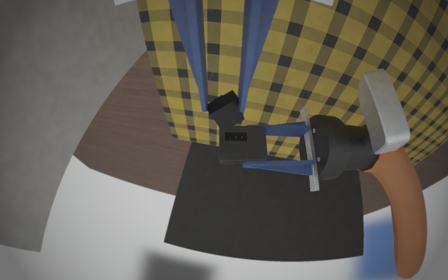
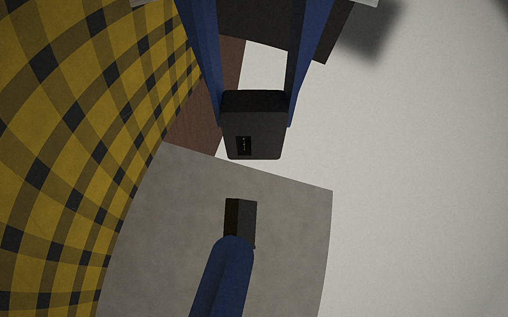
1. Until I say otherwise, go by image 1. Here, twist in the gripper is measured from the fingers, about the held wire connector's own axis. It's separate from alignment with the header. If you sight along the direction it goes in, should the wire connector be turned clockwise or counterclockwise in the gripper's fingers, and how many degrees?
Clockwise, 26 degrees
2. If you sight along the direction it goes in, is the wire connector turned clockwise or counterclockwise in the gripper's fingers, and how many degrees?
Counterclockwise, 26 degrees
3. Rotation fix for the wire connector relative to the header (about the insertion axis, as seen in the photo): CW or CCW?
CW
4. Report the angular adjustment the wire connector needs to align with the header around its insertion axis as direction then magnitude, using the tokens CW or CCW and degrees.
CW 27
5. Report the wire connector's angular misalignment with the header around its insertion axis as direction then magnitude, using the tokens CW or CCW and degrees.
CCW 27
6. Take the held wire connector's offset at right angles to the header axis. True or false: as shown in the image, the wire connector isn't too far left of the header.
False
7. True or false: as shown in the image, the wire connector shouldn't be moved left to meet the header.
True
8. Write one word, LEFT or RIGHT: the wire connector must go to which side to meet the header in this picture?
RIGHT
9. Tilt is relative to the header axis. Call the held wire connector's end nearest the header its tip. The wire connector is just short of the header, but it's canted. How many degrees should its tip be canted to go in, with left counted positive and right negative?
+16°
